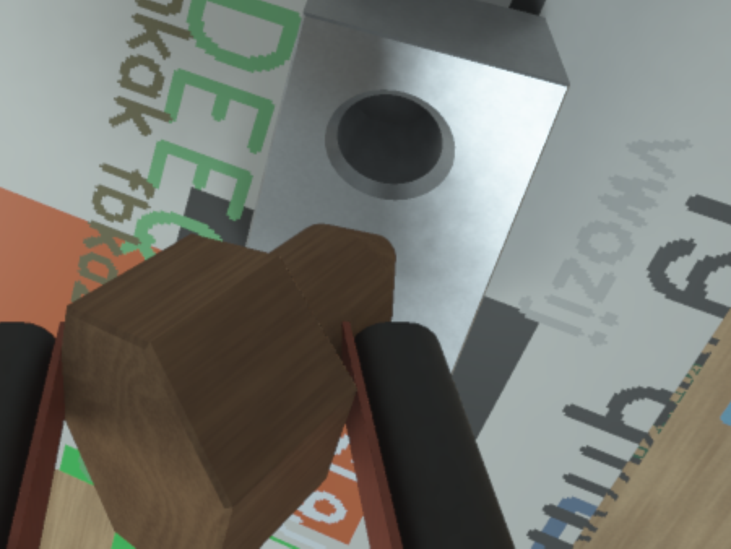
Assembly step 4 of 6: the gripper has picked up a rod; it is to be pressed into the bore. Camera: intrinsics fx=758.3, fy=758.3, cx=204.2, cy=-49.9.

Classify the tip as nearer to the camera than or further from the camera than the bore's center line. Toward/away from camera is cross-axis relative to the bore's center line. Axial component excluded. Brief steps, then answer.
Tip at [381, 250], bore at [388, 146]
Gap along the axis ≈ 16.3 mm
Pushed straight in, it lands at [386, 179]
Its miss has a component of 33.2 px further from the camera
Scale that way ≈ 5.54 px/mm
Offset = 33.2 / 5.54 = 6.0 mm
Final answer: Further

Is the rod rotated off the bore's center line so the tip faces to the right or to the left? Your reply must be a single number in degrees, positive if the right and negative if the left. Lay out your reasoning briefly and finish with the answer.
Tip at [381, 250]
30 mm back along its center line: [227, 370]
If it were straight, that would be at [368, 453]
The difference has a component of 151.2 px to the left
At about 9.68 px/mm, that's 151.2 / 9.68 = 15.6 mm
Its tail end leans asin(15.6 / 30) = 31° that way, so its tip points to the right
Final answer: +31

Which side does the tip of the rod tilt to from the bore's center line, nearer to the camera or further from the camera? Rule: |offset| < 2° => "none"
Further

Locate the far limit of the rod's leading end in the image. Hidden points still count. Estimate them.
[380, 264]

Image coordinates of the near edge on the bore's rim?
[391, 100]

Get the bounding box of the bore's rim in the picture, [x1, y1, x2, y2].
[336, 100, 442, 190]

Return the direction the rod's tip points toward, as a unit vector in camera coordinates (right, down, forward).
[0.72, -0.18, 0.67]

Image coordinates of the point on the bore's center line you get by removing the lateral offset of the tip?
[384, 213]
